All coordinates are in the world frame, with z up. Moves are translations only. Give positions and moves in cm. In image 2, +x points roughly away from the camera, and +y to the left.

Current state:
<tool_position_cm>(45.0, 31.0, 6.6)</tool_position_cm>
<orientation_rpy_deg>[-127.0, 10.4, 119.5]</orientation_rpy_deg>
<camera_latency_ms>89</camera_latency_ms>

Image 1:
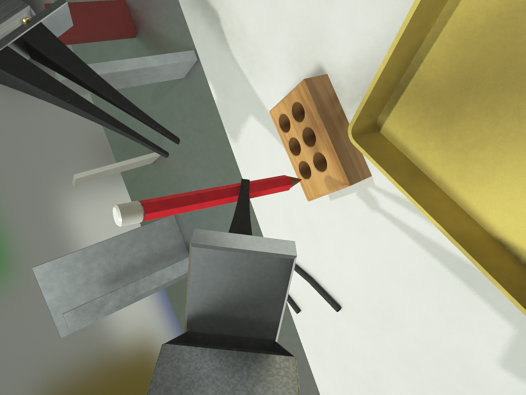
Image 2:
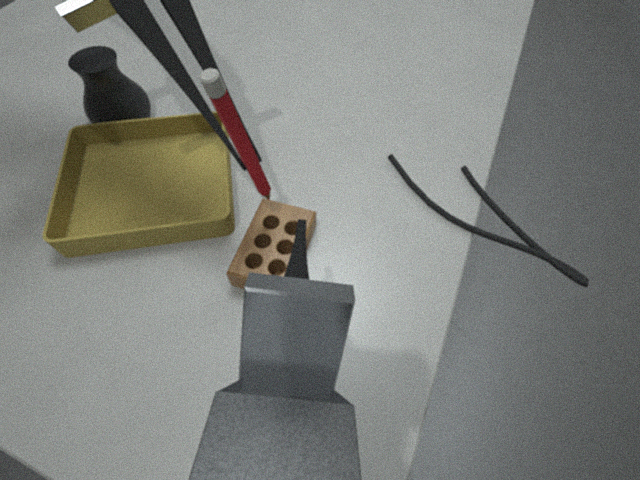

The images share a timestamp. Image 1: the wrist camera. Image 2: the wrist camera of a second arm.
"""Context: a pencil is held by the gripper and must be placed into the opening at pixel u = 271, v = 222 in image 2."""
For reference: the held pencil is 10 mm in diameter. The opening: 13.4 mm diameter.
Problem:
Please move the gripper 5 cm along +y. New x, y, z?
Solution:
(45.0, 36.0, 6.6)
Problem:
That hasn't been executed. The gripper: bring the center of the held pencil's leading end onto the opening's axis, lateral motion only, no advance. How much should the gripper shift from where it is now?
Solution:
(-0.7, 0.0, 0.0)
